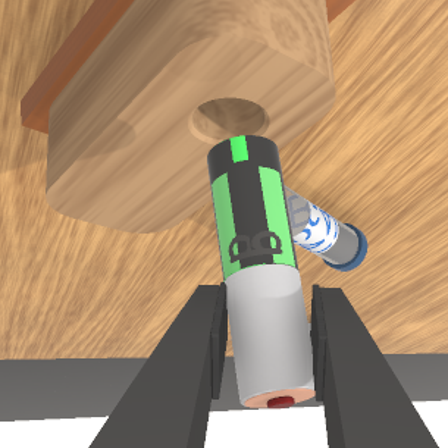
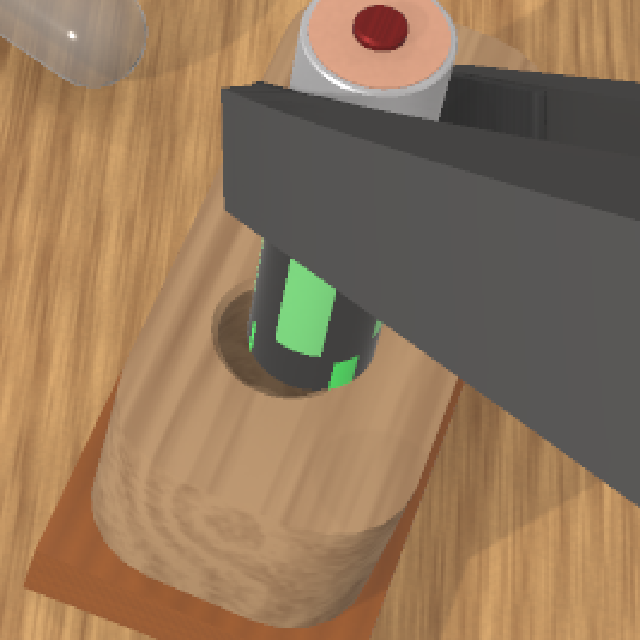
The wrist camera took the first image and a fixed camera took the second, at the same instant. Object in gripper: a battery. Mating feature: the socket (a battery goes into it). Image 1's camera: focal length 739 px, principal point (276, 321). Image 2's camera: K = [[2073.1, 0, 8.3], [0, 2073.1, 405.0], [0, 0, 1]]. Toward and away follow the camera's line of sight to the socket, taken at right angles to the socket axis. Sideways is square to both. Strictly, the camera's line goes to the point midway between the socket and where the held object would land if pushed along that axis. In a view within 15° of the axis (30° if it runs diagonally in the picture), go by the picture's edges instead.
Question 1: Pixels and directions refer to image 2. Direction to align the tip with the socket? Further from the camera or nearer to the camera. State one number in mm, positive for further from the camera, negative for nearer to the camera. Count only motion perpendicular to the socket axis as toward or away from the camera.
8.3

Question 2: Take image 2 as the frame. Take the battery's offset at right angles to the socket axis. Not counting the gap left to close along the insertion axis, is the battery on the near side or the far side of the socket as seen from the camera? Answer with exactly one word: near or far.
near

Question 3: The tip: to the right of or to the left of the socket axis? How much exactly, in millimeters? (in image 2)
2.9 mm right

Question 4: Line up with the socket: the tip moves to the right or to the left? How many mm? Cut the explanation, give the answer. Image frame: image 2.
2.9 mm left

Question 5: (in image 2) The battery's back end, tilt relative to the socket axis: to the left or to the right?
left

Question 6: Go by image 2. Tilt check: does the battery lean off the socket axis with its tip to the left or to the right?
right

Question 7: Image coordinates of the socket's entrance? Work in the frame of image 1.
(228, 123)

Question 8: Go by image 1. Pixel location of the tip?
(242, 153)

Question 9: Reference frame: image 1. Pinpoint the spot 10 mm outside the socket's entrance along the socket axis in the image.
(230, 163)

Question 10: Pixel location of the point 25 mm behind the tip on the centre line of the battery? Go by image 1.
(260, 269)

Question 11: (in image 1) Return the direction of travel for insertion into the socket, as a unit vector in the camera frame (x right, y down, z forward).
[-0.06, -0.94, 0.33]

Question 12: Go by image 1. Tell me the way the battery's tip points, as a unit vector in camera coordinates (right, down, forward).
[-0.15, -0.94, 0.30]

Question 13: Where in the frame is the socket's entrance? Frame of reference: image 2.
(284, 335)

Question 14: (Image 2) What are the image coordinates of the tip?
(311, 337)

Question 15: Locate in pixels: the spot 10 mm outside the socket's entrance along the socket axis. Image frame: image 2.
(302, 288)

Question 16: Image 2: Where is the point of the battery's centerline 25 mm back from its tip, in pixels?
(342, 200)

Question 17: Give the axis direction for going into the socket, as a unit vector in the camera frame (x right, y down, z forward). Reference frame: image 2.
[-0.09, 0.52, 0.85]

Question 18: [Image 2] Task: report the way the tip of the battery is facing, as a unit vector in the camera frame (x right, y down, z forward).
[0.00, 0.52, 0.85]

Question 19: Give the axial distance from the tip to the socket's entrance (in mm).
13.1

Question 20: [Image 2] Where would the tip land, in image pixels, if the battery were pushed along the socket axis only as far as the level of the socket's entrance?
(287, 398)

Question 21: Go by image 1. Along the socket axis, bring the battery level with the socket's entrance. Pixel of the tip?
(239, 98)
